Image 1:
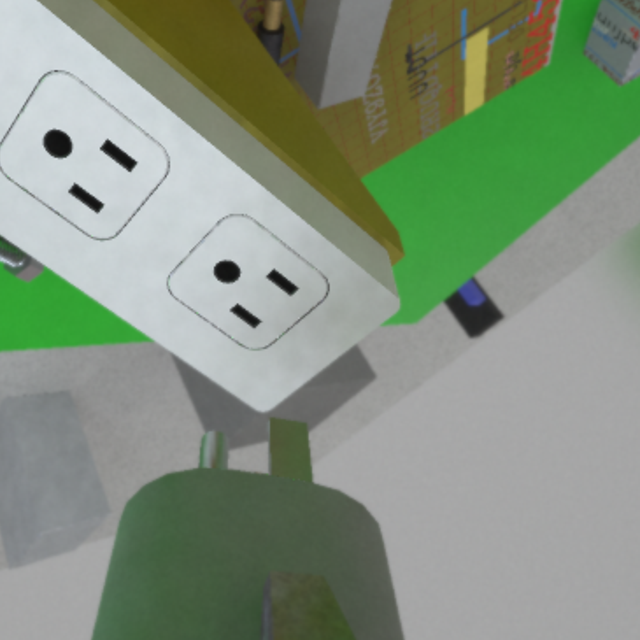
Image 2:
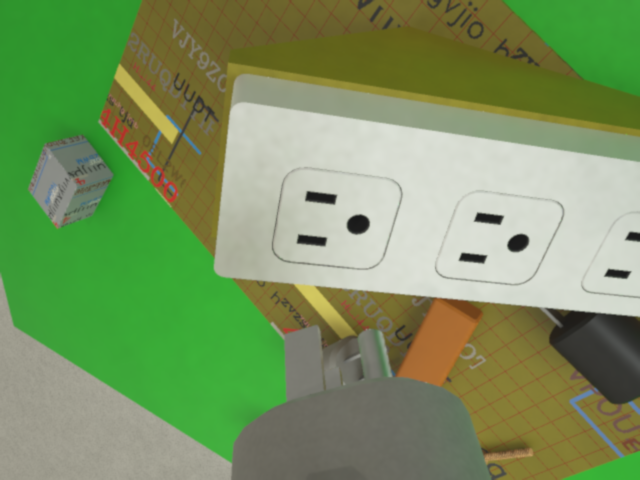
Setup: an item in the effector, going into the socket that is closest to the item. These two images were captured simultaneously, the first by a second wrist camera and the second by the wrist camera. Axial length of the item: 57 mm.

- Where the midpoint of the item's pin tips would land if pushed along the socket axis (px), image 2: (318, 220)
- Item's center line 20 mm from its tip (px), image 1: (248, 544)
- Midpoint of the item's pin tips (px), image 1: (249, 444)
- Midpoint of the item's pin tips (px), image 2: (339, 344)
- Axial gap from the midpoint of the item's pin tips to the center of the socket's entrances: 44.8 mm
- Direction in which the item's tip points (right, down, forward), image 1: [0.06, -0.50, 0.86]
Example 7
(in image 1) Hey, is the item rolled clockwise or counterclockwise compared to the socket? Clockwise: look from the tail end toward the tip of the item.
Counterclockwise
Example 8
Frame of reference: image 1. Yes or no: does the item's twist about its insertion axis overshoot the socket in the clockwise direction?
No
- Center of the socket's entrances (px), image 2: (336, 222)
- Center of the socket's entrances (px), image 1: (246, 286)
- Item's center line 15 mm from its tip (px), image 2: (349, 414)
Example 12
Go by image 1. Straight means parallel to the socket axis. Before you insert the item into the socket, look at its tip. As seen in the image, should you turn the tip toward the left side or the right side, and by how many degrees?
The right side, 2.8 degrees
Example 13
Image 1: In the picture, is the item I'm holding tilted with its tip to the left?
Yes
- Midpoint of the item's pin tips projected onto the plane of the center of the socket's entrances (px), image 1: (262, 298)
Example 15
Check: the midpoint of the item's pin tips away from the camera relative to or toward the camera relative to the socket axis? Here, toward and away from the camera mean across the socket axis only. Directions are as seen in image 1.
Away
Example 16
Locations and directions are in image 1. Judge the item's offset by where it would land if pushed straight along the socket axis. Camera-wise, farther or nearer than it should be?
Farther
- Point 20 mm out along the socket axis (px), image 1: (240, 340)
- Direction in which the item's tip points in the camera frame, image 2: [-0.08, -0.61, 0.79]
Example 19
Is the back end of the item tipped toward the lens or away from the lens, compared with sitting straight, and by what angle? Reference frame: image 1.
Toward the lens, 4.1°
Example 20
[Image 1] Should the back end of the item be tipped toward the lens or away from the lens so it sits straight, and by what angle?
Away from the lens, 4.1°
